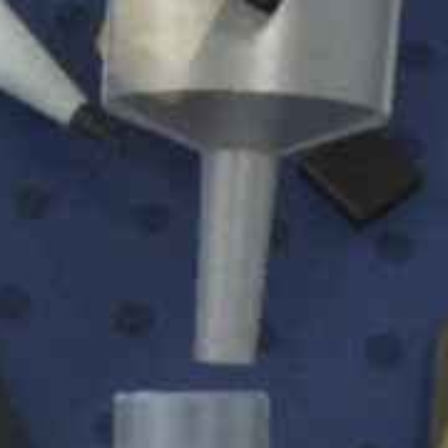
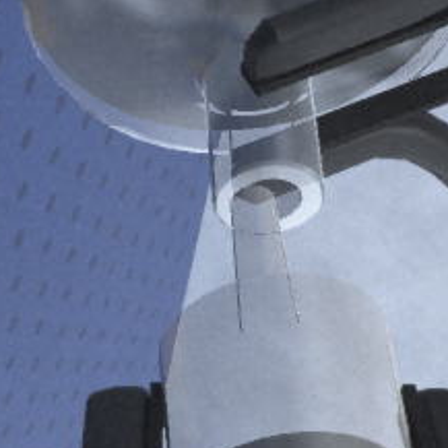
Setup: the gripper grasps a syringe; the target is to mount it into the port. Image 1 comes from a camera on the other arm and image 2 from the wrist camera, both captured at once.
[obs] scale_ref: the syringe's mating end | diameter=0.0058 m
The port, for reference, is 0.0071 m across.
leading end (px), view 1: (224, 362)
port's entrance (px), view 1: (190, 392)
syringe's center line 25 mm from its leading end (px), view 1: (250, 30)
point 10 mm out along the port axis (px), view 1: (191, 260)
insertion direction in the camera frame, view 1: [0.01, 0.99, 0.14]
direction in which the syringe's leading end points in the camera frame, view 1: [-0.06, 0.99, 0.16]
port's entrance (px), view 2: (268, 201)
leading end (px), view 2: (252, 201)
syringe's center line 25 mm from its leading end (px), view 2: (279, 400)
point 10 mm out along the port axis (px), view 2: (276, 278)
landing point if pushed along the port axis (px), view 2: (250, 183)
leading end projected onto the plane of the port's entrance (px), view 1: (224, 392)
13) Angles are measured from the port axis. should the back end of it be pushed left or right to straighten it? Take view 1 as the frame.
left
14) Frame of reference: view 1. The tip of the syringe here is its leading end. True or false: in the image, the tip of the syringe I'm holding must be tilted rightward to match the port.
True
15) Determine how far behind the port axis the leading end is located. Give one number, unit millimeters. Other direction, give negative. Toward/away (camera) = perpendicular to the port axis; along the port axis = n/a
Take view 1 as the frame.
2.4
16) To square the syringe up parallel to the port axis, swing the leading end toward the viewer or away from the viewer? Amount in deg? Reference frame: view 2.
toward, 4°
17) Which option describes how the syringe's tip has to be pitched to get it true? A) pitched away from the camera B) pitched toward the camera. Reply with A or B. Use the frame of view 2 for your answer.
B
